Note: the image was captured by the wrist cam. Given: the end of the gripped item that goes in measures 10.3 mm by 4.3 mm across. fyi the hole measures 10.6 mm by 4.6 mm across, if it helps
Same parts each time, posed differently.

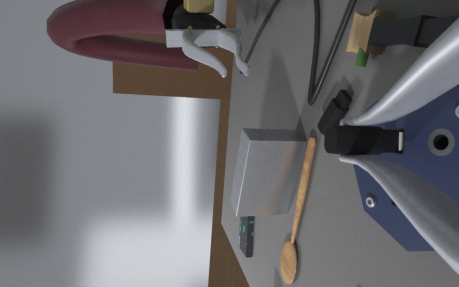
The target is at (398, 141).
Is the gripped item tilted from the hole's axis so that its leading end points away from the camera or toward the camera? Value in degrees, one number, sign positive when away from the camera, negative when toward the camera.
0
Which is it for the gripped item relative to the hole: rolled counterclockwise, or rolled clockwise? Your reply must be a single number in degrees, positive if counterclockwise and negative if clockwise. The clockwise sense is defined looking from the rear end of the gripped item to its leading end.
0

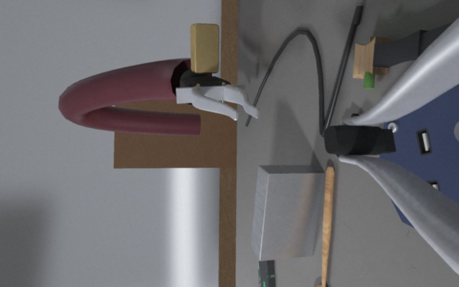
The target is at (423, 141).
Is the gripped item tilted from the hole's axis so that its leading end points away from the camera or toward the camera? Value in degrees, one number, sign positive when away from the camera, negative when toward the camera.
0
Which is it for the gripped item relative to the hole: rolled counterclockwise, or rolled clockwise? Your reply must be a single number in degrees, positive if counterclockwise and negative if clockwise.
0

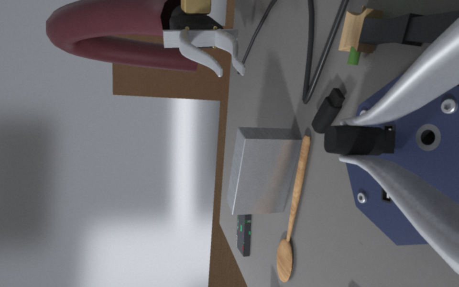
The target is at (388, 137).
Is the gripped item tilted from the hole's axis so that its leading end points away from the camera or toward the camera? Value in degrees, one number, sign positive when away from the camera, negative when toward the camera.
-1
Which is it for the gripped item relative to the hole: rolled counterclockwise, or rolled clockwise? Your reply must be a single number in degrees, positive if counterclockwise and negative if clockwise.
0

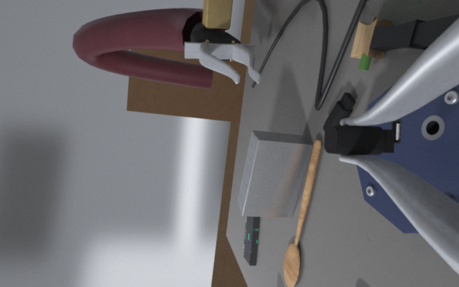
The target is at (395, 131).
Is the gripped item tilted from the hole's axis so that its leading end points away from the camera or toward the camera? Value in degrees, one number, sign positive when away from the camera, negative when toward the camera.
2
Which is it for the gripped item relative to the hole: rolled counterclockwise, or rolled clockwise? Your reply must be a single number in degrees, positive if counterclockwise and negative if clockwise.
-4

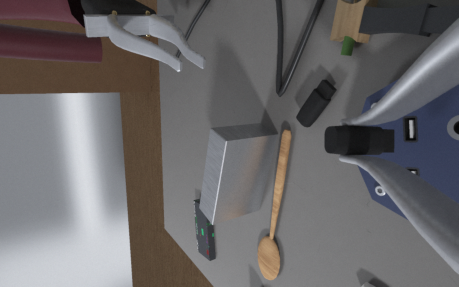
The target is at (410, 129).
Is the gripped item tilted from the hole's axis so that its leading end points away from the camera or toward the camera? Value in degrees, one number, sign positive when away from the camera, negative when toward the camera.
-17
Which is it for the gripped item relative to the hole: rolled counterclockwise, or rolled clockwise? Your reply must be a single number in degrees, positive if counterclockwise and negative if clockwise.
2

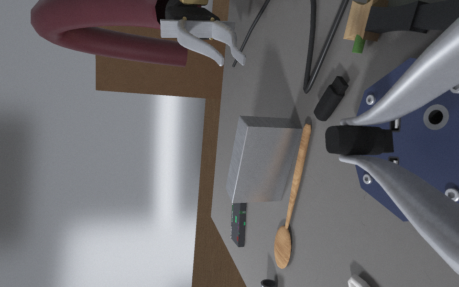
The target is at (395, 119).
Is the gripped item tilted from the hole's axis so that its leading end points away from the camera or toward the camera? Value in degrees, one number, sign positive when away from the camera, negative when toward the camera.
0
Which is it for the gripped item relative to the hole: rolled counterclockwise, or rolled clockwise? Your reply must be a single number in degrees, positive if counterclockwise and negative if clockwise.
8

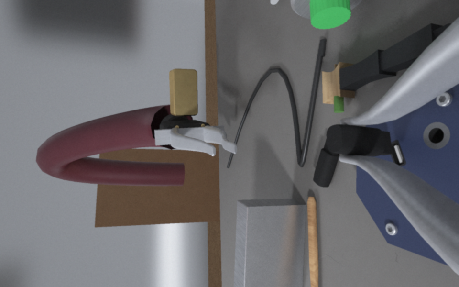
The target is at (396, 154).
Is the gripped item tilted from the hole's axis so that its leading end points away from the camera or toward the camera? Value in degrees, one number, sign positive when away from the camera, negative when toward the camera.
5
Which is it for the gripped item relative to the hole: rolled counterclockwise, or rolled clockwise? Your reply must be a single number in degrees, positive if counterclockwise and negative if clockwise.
-12

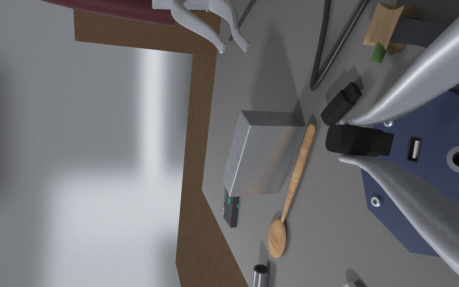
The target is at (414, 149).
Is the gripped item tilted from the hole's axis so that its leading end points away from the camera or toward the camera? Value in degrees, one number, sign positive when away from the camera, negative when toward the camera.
0
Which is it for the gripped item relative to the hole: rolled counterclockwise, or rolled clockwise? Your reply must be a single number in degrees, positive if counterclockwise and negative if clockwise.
0
